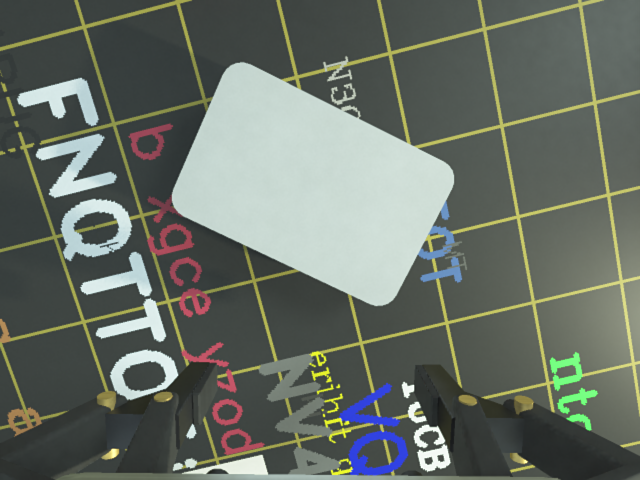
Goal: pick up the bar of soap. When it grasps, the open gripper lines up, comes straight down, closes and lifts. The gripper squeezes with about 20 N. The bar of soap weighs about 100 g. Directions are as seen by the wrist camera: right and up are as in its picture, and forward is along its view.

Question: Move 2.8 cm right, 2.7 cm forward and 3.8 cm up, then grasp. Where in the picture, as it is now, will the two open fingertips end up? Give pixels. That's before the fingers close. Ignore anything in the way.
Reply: (304, 259) and (468, 261)

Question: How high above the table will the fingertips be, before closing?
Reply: 0.9 cm

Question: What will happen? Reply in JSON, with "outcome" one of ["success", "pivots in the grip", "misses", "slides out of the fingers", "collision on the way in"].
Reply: {"outcome": "collision on the way in"}

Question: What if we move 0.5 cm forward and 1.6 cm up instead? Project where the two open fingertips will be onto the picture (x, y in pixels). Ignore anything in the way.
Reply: (221, 324) and (410, 326)

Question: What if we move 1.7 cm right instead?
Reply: (268, 376) and (464, 378)
